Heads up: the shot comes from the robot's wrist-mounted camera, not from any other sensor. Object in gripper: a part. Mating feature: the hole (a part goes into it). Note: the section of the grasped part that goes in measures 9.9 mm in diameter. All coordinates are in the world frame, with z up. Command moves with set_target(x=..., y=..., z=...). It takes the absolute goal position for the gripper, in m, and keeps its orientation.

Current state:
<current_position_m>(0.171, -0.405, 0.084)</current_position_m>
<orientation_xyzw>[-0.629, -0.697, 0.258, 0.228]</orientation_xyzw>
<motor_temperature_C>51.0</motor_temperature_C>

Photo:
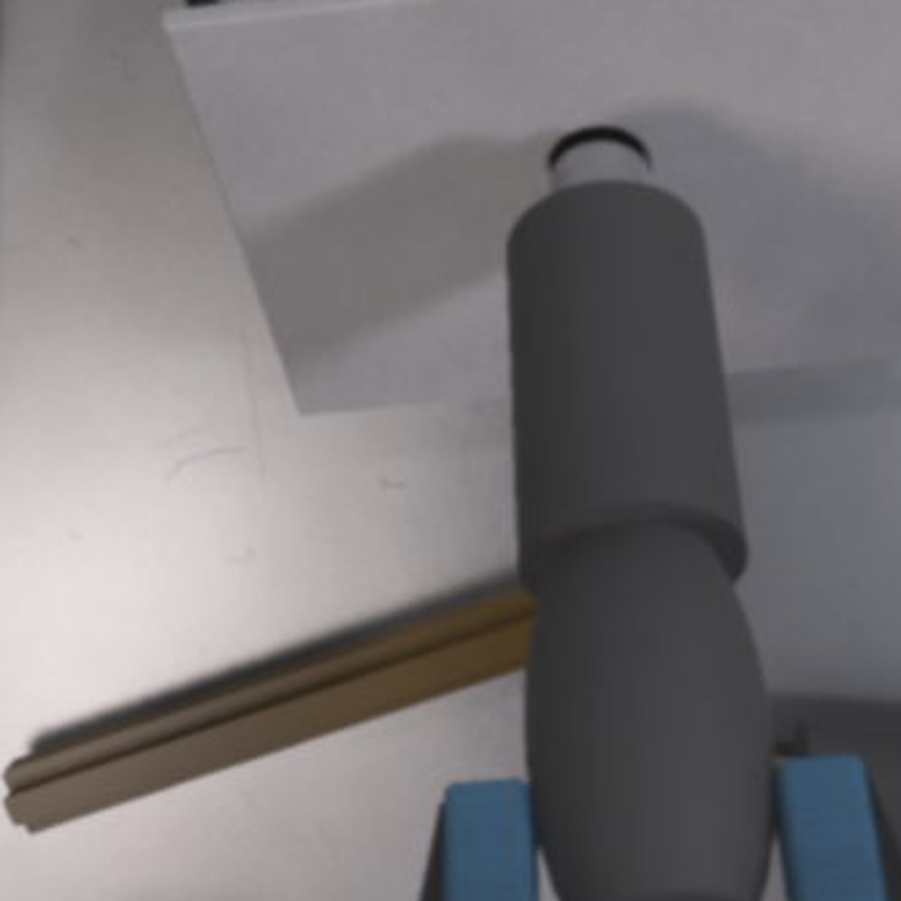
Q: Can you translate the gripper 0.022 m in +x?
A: set_target(x=0.193, y=-0.405, z=0.084)
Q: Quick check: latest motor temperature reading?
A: 51.0 C
